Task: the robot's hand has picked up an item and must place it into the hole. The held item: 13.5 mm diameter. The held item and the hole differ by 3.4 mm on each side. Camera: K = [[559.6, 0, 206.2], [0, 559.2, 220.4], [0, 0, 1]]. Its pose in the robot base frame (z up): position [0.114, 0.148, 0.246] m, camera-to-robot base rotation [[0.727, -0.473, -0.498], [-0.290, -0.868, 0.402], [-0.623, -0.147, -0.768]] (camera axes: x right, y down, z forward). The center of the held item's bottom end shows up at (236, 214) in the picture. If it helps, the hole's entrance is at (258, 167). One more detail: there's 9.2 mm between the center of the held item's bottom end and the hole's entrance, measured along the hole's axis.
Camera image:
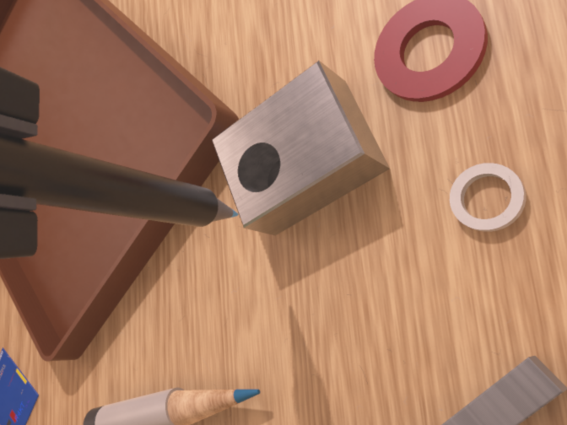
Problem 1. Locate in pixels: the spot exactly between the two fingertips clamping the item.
(22, 170)
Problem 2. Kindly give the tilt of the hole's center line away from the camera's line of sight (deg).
36°
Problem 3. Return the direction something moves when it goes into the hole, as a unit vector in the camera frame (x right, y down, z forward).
[0.62, 0.15, 0.77]
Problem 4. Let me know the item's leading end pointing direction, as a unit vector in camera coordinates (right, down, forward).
[0.49, 0.08, 0.87]
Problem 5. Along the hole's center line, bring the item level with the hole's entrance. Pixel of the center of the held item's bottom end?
(250, 218)
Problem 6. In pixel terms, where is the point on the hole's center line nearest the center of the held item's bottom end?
(245, 162)
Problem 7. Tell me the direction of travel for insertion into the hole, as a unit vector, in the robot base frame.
[0.00, 0.00, -1.00]
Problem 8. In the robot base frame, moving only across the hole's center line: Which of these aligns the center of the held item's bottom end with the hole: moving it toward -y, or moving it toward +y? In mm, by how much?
+y, 17.0 mm
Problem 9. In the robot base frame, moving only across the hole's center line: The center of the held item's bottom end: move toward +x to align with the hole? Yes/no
yes
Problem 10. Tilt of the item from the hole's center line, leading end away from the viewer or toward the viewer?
away
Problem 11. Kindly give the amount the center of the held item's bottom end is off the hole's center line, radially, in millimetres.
20.5 mm
